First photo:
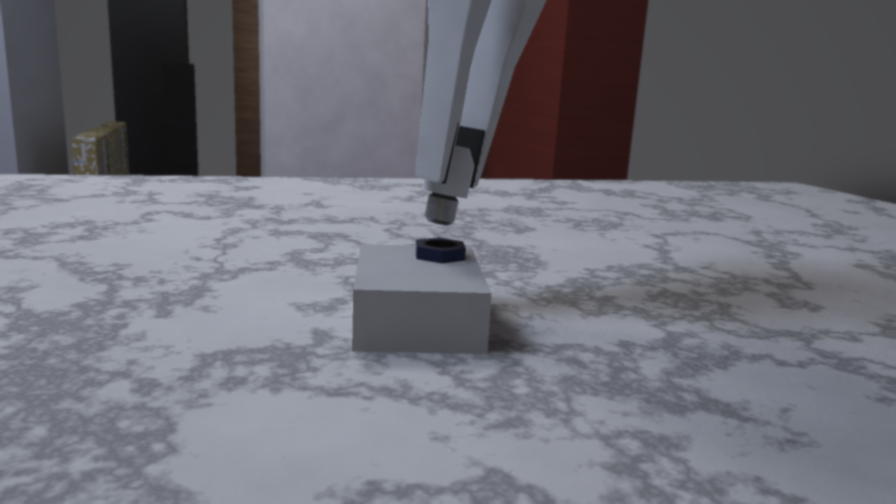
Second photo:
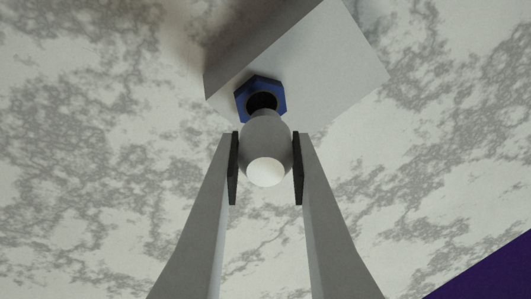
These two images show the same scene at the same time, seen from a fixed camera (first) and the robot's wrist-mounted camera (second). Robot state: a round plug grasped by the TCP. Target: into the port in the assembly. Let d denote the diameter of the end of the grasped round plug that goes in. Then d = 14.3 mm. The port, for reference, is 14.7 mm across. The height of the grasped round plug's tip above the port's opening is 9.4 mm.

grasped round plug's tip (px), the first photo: (438, 223)

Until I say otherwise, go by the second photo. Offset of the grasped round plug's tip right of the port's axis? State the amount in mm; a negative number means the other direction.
-0.5
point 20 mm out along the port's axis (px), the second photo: (270, 130)
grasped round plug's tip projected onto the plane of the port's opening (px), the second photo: (261, 108)
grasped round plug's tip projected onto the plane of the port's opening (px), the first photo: (437, 243)
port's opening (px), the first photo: (440, 243)
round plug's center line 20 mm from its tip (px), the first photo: (447, 180)
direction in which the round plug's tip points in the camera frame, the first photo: [-0.21, 0.97, 0.13]
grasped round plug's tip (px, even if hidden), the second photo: (265, 120)
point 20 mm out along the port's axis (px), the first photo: (442, 201)
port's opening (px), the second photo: (261, 105)

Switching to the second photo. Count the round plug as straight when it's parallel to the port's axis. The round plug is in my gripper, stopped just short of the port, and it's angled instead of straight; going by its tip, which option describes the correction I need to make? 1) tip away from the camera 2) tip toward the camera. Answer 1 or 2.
2

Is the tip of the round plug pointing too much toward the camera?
No
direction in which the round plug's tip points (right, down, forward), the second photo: [0.00, -0.58, 0.81]

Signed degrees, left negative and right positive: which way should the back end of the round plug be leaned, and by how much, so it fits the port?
+9°
